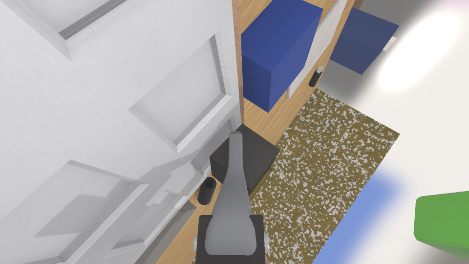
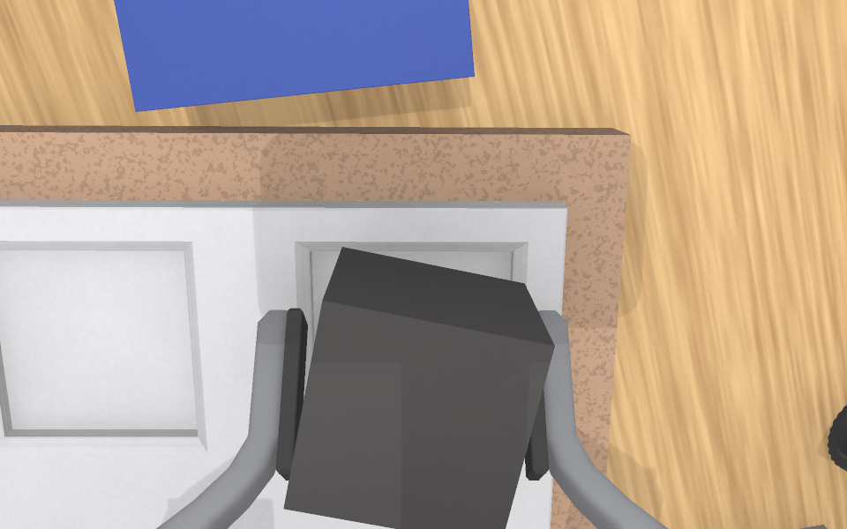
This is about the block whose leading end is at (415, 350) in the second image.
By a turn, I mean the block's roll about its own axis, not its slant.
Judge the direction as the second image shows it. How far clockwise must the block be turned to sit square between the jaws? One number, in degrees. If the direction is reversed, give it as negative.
-12

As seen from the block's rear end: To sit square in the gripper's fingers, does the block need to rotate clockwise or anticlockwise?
anticlockwise

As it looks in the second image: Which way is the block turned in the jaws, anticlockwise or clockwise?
clockwise

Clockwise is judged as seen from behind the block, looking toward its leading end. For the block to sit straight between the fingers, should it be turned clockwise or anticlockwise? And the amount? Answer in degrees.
anticlockwise, 12°

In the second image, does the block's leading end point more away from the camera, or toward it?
away
